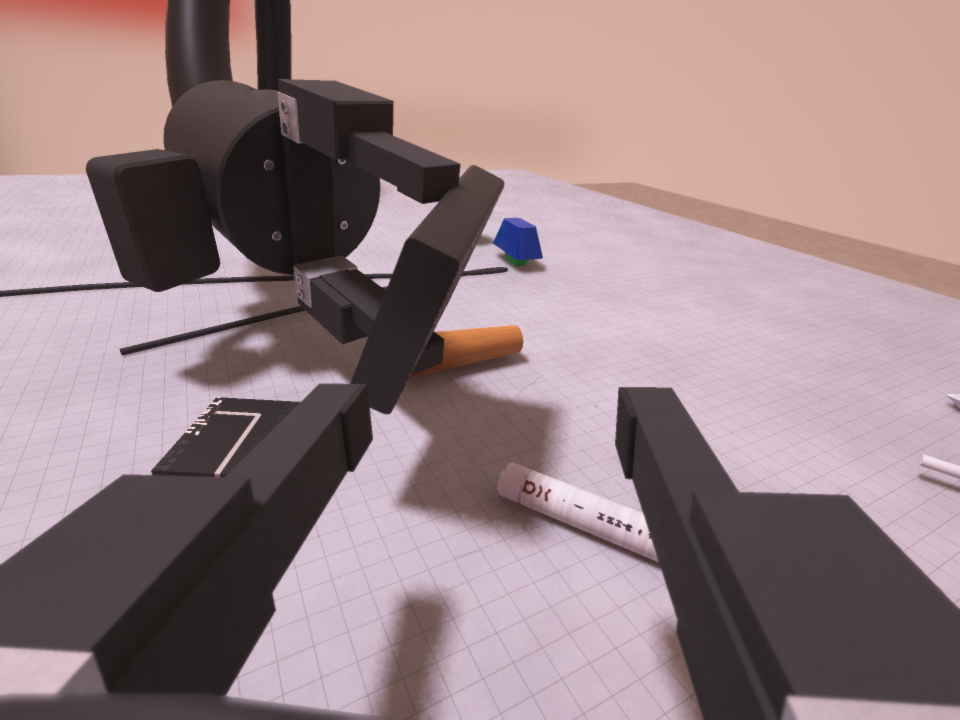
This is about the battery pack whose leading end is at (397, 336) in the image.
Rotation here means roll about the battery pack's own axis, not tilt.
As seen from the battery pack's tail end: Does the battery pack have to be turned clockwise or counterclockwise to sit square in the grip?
clockwise
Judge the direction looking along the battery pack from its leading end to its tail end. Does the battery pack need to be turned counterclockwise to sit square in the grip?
yes
